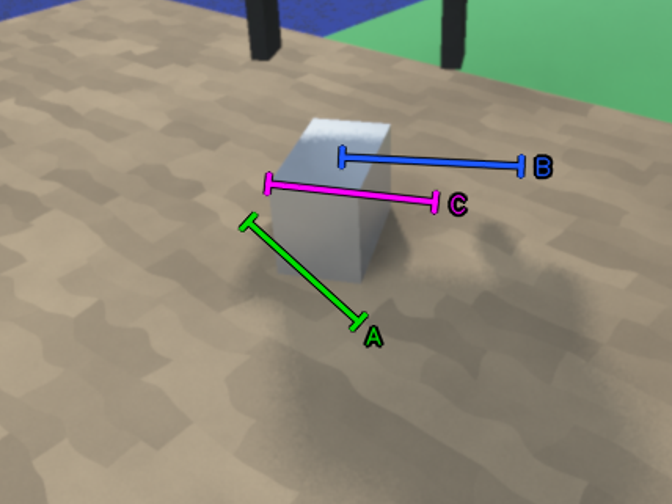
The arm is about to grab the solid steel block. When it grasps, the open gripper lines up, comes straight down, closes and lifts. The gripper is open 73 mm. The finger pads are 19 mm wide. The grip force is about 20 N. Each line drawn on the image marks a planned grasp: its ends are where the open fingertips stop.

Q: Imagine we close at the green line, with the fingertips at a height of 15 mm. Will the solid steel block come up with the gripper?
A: No.
